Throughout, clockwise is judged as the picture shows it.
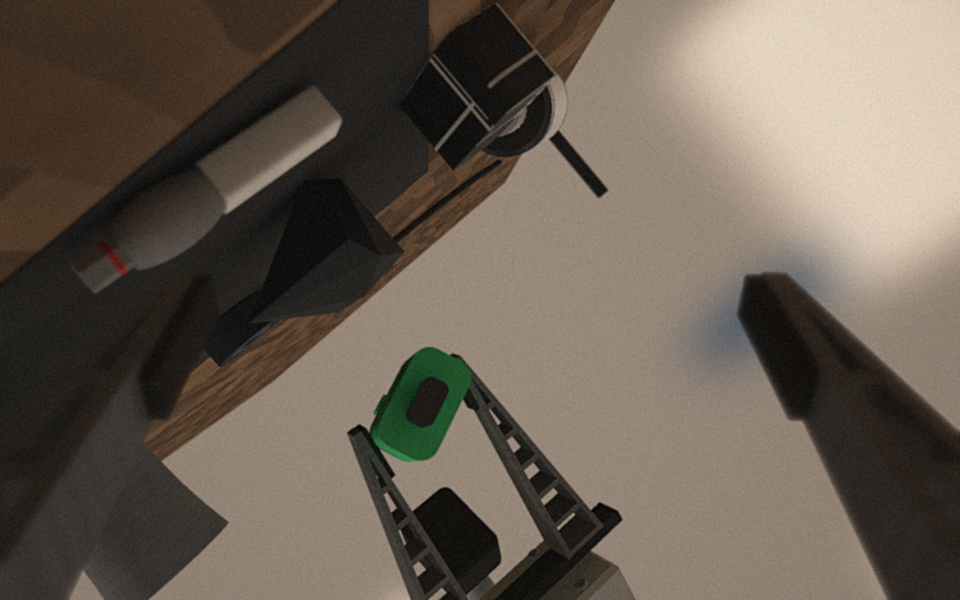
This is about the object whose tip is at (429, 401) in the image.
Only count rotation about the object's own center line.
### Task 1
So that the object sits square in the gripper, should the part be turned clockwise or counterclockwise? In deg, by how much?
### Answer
Clockwise, 26°
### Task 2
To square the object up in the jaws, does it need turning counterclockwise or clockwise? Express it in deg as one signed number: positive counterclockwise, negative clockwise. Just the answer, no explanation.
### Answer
-26
